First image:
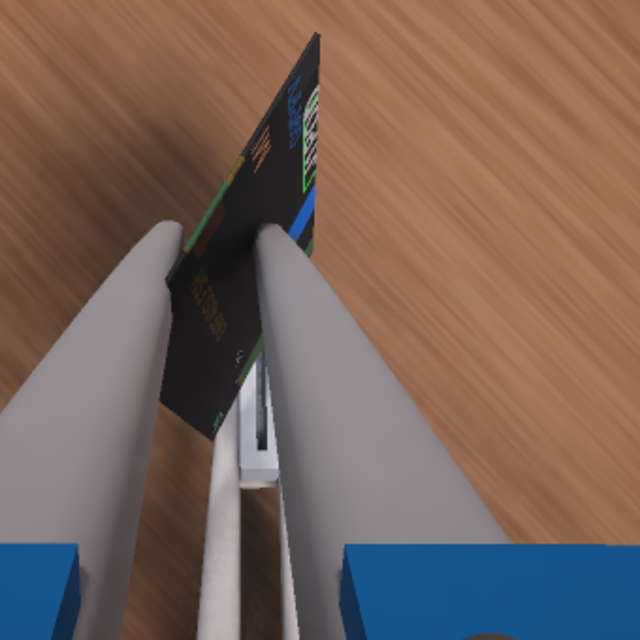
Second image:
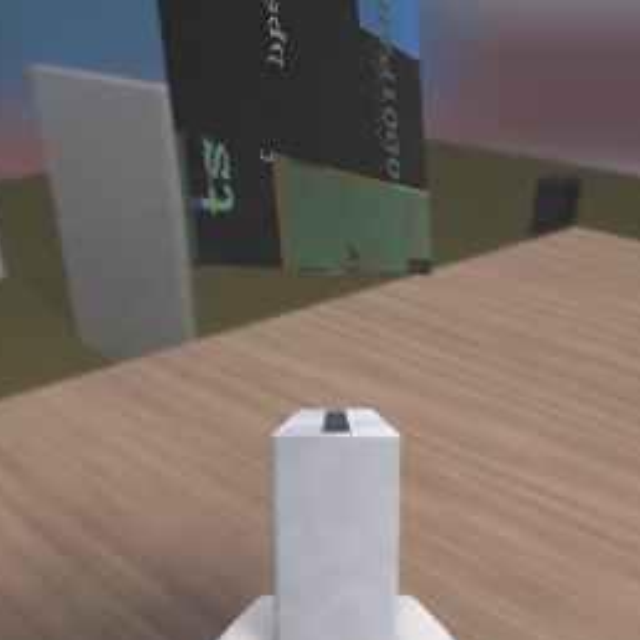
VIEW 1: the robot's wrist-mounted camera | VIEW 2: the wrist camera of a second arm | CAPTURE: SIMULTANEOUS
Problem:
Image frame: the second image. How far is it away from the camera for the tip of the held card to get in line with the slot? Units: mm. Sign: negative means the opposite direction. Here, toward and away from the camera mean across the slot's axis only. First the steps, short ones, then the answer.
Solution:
The second image: tip at (339, 271), slot at (336, 418)
The first image: tip at (264, 340), slot at (260, 343)
Let g be the gap along the axis, d the offset away from the second image's camera, and s the offset to the right in the second image
s ≈ 0.4 mm
In the second image it looks 16.8 mm out along the axis: 1.0 g + 0.05 d = 16.8
In the first image it looks 0.9 mm out along the axis: 0.27 g + 0.95 d + 0.12 s = 0.9
Solving: g = 17.0 mm, d = -3.9 mm
Final answer: +3.9
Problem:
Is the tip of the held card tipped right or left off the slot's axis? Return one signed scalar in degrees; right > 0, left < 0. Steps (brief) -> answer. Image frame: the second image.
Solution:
Tip at (339, 271)
20 mm back along its center line: (322, 77)
If it were straight, that would be at (339, 79)
The difference has a component of 16.9 px left
At about 9.12 px/mm, that's 16.9 / 9.12 = 1.9 mm
Its tail end leans asin(1.9 / 20) = 5° that way, so its tip points right
Final answer: +5
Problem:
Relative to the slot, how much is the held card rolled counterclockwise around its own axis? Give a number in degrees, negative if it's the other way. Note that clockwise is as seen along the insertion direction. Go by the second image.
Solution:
-29
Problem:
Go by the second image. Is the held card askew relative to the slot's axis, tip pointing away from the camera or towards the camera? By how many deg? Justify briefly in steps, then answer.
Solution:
If it were straight, the held card would be seen about 97° from end-on
It's seen about 94° from end-on
Its tail end leans 97 - 94 = 3° towards the camera, so its tip points away from the camera
Final answer: 3° away
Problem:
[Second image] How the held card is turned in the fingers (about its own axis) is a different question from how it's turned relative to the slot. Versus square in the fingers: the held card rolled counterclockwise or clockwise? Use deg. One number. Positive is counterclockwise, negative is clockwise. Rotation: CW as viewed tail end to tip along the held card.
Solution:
-28
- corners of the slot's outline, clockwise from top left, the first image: (254, 251), (263, 251), (267, 450), (256, 450)
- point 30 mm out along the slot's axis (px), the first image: (264, 308)
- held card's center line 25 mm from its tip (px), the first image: (257, 312)
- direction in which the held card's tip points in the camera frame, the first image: [0.09, 0.42, 0.90]
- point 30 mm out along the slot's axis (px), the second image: (336, 157)
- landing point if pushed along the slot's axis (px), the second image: (339, 420)
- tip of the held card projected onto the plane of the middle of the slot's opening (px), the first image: (261, 358)
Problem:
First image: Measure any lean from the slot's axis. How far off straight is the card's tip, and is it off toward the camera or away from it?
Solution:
3°, away from the camera
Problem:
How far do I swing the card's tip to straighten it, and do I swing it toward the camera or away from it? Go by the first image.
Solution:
3°, toward the camera
